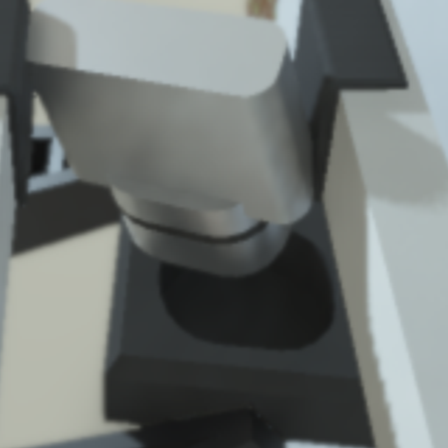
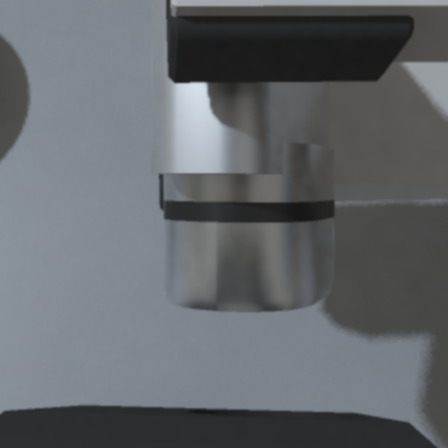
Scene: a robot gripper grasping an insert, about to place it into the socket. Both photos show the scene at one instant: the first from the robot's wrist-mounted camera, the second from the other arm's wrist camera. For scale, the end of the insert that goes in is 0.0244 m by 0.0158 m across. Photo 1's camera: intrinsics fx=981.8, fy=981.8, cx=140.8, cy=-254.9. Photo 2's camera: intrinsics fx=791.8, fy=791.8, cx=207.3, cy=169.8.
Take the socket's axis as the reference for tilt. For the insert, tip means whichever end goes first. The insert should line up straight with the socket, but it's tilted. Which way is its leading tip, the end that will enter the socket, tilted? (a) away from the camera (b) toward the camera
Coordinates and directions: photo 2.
a

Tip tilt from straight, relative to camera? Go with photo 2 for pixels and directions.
15° away from the camera.

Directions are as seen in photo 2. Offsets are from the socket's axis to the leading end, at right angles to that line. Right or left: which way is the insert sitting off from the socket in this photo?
left

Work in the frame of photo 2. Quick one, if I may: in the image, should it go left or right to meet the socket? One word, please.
right

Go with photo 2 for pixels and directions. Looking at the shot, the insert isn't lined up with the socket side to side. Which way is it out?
Left

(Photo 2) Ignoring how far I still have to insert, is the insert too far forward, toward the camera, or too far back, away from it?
It's too far forward.

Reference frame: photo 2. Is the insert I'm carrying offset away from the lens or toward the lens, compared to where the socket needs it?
It's offset toward the lens.
